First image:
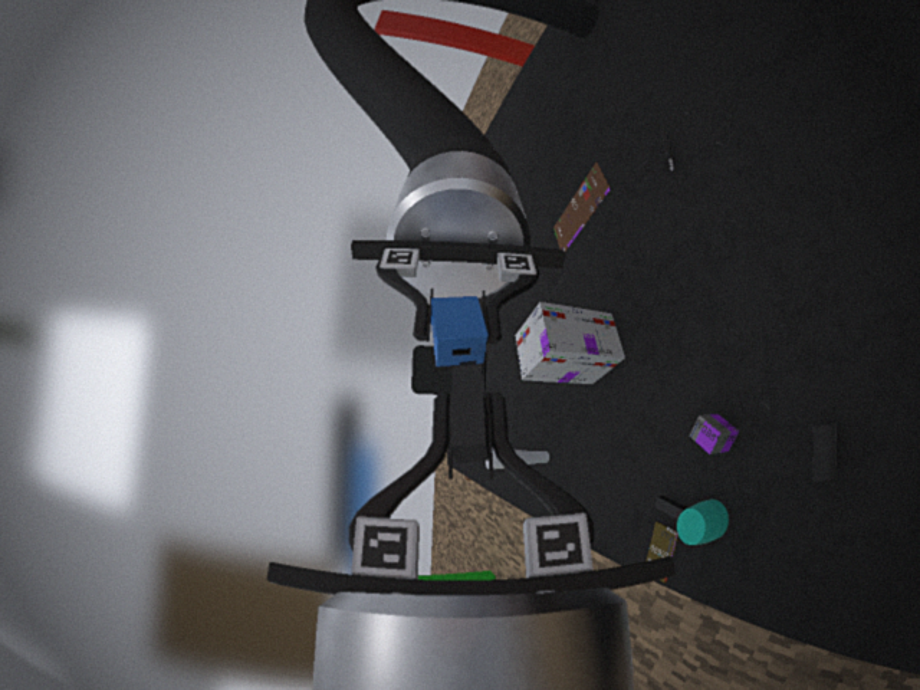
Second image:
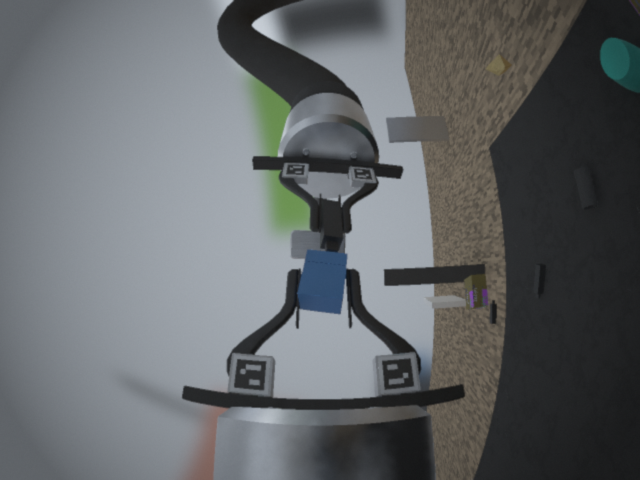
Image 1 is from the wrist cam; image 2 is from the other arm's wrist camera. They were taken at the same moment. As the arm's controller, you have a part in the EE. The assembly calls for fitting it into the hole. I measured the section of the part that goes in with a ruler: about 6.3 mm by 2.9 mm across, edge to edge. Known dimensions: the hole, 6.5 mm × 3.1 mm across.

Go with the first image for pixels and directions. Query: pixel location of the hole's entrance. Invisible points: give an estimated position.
[461, 352]
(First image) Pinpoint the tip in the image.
[468, 363]
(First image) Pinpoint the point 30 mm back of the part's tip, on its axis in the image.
[469, 428]
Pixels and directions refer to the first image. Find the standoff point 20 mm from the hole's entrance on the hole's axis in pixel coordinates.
[469, 394]
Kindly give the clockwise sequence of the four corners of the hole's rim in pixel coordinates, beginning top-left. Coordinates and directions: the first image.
[453, 349], [470, 348], [469, 354], [453, 355]
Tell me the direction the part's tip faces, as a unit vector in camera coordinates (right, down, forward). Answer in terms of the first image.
[0.00, -0.63, 0.78]
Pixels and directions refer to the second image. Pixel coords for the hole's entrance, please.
[327, 260]
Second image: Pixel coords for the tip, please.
[332, 251]
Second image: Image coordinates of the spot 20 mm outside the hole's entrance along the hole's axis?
[331, 231]
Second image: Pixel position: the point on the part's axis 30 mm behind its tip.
[330, 215]
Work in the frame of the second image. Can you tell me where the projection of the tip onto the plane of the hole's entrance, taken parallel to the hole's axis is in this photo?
[330, 261]
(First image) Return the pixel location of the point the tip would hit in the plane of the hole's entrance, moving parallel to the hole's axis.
[465, 352]
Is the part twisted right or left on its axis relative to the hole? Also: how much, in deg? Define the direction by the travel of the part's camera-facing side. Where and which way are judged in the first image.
Unclear from this view: somewhere between 17 degrees left and 13 degrees right. A closer look or another angle would help.
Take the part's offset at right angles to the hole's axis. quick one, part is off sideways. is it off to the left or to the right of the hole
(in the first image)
to the right
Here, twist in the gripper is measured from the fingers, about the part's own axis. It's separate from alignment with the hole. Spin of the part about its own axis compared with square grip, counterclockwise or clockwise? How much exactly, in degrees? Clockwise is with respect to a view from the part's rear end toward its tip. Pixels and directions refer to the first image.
Unclear from this view: somewhere between 1 degree counterclockwise and 32 degrees counterclockwise. I'd look again from closer, or from another side.
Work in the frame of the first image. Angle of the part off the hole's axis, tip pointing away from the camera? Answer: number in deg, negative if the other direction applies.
8
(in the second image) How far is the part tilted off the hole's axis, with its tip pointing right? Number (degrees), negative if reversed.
8
